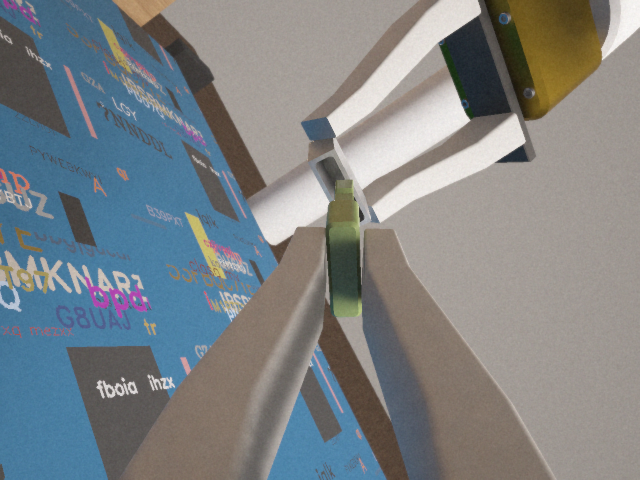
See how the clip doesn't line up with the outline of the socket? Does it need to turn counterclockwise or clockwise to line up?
counterclockwise

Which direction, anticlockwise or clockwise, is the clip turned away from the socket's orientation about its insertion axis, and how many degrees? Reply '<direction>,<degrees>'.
clockwise,24

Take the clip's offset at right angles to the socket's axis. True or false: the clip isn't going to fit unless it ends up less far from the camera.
True

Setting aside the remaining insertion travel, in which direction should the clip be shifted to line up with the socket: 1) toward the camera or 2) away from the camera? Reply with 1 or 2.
1

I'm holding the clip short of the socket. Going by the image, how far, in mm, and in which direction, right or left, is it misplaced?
0.9 mm, right

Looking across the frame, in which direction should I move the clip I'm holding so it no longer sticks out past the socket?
To the left.

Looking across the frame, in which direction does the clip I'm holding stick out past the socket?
To the right.

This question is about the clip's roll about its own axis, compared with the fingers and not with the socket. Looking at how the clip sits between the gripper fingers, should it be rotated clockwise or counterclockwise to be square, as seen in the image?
Clockwise

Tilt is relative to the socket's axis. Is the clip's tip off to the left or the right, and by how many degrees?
The right, 4°

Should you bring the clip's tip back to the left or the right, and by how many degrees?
The left, 4°

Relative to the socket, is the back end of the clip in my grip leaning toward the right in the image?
No
